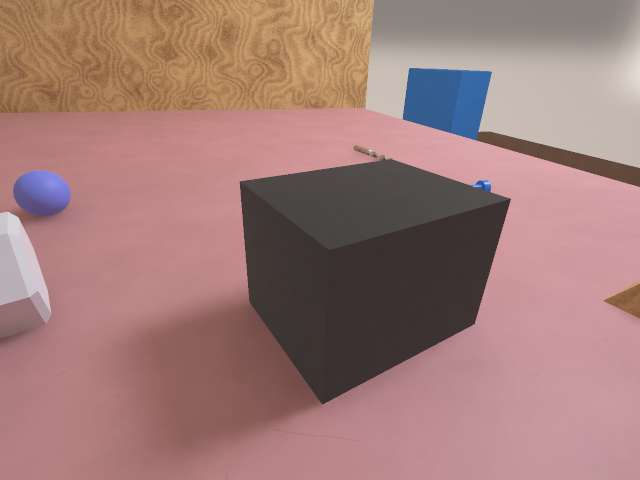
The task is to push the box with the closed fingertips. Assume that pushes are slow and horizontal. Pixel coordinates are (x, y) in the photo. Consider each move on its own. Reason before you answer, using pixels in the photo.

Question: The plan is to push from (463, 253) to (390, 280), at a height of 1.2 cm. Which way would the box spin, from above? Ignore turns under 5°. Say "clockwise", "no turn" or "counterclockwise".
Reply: Center of mass: (363, 256)
The line of the push goes through the center of mass.
That leaves almost no lever to turn it.
Answer: no turn

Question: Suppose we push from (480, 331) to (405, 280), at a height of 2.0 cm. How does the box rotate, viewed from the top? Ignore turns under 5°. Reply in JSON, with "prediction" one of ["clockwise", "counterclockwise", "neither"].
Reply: Center of mass: (363, 256)
Looking along the push, its line passes 1.8 cm right of the center of mass.
Pushing on the right turns it counterclockwise.
Answer: {"prediction": "counterclockwise"}

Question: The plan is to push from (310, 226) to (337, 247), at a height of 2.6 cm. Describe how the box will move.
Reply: Center of mass: (363, 256)
Looking along the push, its line passes 0.2 cm left of the center of mass.
That leaves almost no lever to turn it.
Answer: It slides along with almost no turn.
